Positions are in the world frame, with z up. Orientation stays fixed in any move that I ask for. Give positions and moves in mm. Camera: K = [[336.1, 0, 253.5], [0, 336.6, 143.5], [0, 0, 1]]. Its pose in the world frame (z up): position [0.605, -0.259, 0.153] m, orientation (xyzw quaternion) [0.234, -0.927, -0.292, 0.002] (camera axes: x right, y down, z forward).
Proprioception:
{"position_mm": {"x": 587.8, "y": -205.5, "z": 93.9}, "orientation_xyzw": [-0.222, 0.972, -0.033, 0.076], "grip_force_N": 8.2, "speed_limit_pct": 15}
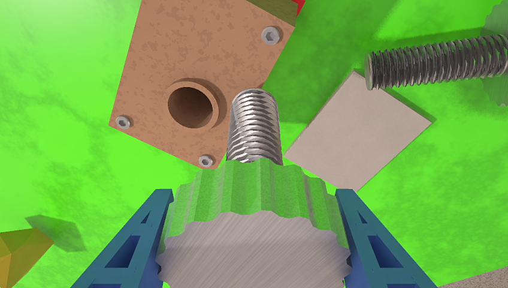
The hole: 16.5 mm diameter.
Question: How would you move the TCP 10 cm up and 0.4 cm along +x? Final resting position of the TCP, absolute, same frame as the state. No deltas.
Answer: {"x": 591.8, "y": -205.5, "z": 193.9}
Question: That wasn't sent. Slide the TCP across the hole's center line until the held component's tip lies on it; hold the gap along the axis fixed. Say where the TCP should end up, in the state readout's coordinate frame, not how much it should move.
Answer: {"x": 607.3, "y": -192.4, "z": 93.9}
